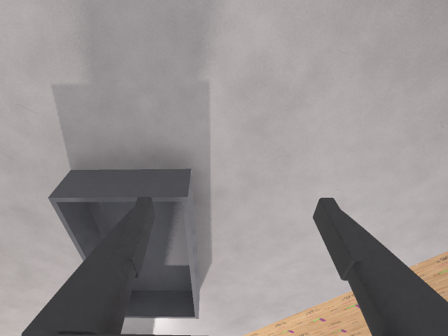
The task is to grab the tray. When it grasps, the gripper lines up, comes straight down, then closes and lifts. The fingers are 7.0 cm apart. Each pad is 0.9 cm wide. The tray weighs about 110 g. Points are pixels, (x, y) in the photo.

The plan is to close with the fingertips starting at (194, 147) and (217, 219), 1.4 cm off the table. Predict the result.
The fingers miss it, and close on air.
